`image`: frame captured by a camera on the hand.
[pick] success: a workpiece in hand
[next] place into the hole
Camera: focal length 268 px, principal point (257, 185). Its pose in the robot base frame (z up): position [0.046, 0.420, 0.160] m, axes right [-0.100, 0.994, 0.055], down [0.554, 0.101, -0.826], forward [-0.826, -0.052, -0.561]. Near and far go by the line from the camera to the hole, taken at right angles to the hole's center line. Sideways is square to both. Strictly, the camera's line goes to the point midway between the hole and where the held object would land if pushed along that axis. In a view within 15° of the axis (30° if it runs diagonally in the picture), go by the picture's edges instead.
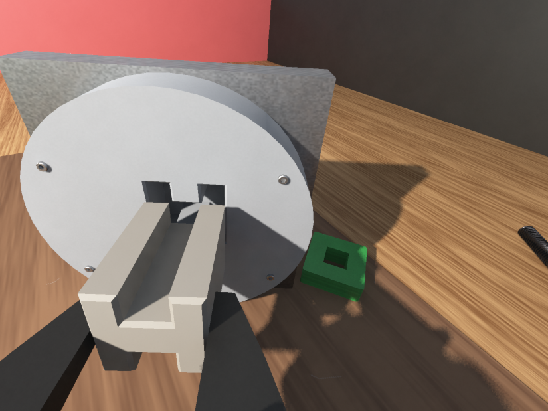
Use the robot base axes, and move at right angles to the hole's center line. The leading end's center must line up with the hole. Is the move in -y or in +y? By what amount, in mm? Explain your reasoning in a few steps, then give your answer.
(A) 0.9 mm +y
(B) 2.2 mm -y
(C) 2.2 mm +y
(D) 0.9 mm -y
Move right ≈ -2.7 mm, along [-0.08, 0.94, -0.32]
Move away from the camera ≈ -5.1 mm, along [0.03, -0.32, -0.95]
y: -2.7 × 0.94 + -5.1 × -0.32 = -0.9 mm
Answer: D

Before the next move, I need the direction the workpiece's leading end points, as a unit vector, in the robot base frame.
[-0.99, -0.10, -0.13]

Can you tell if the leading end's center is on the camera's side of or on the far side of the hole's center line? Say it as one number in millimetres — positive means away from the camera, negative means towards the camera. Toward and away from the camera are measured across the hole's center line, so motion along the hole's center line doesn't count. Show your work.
Leading end at (188, 234), hole at (187, 215)
Gap along the axis ≈ 6.1 mm
Pushed straight in, it lands at (191, 224)
Its miss has a component of 8.3 px away from the camera
Scale that way ≈ 1.62 px/mm
Offset = 8.3 / 1.62 = 5.1 mm
Answer: +5.1

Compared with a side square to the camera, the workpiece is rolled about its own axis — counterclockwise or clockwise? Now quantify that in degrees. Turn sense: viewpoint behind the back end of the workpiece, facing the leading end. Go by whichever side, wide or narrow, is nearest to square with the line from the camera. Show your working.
Across its leading end, its midline runs from (153, 232) to (222, 235)
Square to the camera, that would run from (153, 223) to (220, 244)
So it's rolled about 19° counterclockwise
Answer: 19 degrees counterclockwise

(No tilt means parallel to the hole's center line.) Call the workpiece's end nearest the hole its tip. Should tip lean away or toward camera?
toward

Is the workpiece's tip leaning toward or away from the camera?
It's leaning away from the camera.
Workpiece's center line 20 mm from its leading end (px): (176, 266)
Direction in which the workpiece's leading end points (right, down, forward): [-0.01, -0.45, 0.89]
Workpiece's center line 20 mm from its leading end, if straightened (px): (175, 271)
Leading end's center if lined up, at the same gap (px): (184, 224)
